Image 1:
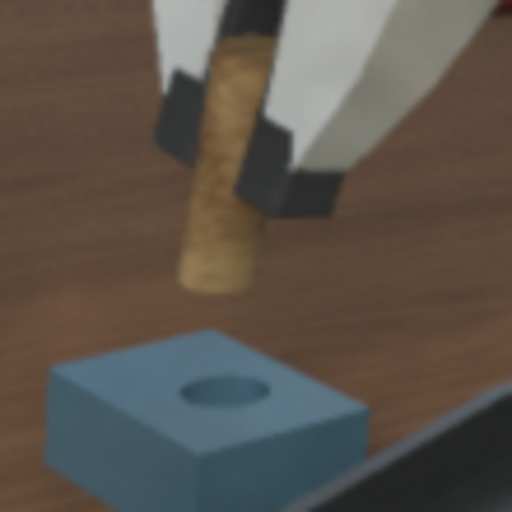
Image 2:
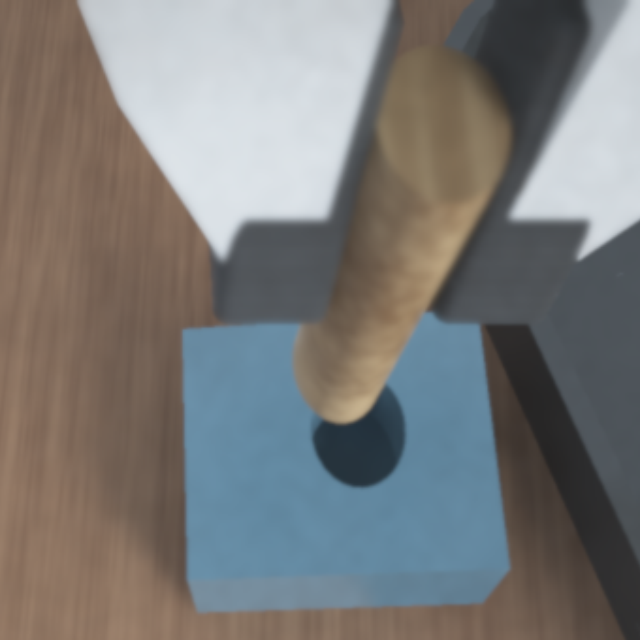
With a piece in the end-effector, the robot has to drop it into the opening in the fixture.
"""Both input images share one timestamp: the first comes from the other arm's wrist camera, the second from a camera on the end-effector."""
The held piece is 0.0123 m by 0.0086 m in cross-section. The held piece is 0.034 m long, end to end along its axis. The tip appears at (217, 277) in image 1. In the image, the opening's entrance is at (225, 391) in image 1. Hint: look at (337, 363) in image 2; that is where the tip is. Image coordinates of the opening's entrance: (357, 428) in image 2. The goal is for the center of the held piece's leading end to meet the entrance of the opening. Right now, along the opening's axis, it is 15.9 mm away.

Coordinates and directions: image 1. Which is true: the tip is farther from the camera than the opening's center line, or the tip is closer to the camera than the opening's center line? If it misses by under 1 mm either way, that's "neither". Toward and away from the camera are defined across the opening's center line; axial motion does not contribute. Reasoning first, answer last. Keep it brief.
Image 1: tip at (217, 277), opening at (225, 391)
Image 2: tip at (337, 363), opening at (357, 428)
Let g be the gap along the axis, d the offset away from image 1's camera, and s the offset to the right in image 1
s ≈ -2.1 mm
In image 1 it looks 15.6 mm out along the axis: 0.92 g + 0.39 d = 15.6
In image 2 it looks -3.1 mm across the axis (right is positive): -0.88 d + 0.47 s = -3.1
Solving: g = 15.9 mm, d = 2.4 mm
Final answer: farther
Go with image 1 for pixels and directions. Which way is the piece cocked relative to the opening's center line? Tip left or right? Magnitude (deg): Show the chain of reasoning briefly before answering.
Tip at (217, 277)
30 mm back along its center line: (250, 77)
If it were straight, that would be at (230, 68)
The difference has a component of 20.0 px right
At about 7.55 px/mm, that's 20.0 / 7.55 = 2.6 mm
Its back end leans asin(2.6 / 30) = 5° that way, so its tip points left
Final answer: 5 deg left
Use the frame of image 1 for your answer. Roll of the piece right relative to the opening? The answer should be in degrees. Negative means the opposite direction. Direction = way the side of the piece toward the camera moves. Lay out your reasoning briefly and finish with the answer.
Across its tip, its midline runs from (183, 285) to (250, 269)
Matched to the opening, that would run from (183, 285) to (250, 269)
So it's rolled about 0°
Final answer: 0
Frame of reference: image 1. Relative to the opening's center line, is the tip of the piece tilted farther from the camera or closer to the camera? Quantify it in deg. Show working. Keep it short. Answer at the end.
If it were straight, the piece would be seen about 70° from end-on
It's seen about 64° from end-on
Its back end leans 70 - 64 = 6° closer to the camera, so its tip points farther from the camera
Final answer: 6 deg farther
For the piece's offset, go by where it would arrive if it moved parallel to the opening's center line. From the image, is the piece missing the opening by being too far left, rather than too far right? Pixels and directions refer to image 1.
Yes
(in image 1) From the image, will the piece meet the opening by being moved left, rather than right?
No
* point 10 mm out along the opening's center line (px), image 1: (229, 324)
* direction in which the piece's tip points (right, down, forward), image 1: [-0.09, 0.92, 0.37]
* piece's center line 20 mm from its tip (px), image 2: (388, 246)
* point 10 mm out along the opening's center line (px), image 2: (365, 388)
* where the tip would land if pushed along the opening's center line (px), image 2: (328, 429)
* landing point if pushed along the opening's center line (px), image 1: (210, 383)
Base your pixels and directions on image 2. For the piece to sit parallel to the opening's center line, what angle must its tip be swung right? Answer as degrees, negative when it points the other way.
8
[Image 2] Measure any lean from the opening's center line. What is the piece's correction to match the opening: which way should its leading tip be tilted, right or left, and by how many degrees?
Right, 8 degrees
